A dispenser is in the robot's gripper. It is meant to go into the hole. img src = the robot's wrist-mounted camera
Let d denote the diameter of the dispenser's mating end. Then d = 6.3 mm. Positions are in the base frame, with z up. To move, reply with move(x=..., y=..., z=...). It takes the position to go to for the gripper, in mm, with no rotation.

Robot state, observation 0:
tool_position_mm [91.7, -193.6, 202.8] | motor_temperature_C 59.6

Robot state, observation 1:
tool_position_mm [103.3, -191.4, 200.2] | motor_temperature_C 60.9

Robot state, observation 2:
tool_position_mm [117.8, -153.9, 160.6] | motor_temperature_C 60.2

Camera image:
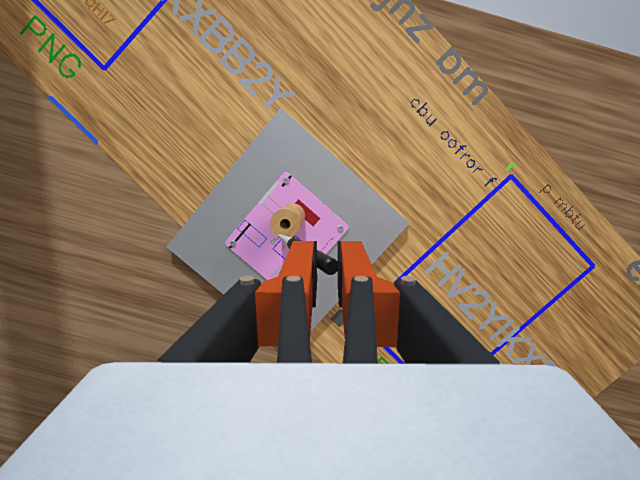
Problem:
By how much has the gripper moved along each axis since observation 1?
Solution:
[14.5, 37.5, -39.6]
